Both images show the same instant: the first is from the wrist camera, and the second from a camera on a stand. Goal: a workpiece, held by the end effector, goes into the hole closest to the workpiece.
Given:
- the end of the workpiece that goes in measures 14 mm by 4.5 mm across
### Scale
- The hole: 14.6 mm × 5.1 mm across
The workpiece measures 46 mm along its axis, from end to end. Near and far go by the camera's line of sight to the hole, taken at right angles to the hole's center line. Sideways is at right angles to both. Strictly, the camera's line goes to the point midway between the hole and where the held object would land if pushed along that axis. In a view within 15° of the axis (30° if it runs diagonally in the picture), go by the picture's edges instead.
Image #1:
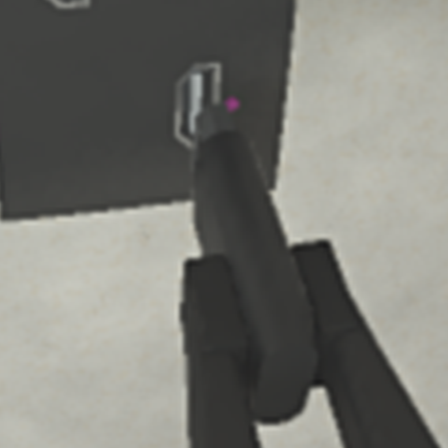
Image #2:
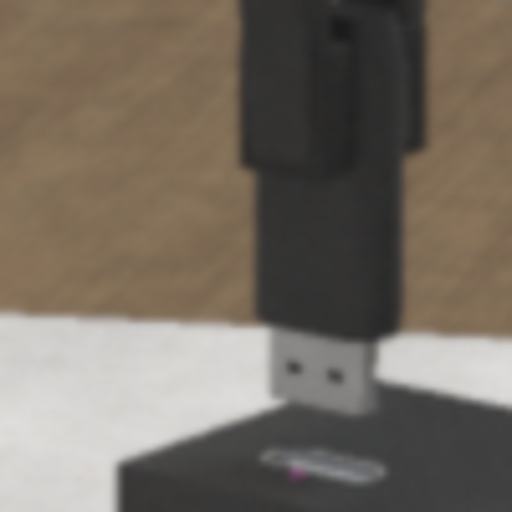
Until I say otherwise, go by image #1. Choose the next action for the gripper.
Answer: It's lined up and straight, so guide it straight in.
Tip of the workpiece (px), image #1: [207, 138]
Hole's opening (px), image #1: [197, 107]
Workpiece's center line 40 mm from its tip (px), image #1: [273, 351]
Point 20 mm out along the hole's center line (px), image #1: [226, 198]
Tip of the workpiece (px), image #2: [326, 403]
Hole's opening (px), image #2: [327, 464]
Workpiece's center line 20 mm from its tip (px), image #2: [328, 232]
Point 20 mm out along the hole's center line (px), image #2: [328, 295]
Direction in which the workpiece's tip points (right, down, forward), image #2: [0.05, 0.91, 0.42]
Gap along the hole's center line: 7 mm
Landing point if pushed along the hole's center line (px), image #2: [326, 464]
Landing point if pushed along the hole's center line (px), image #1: [197, 107]
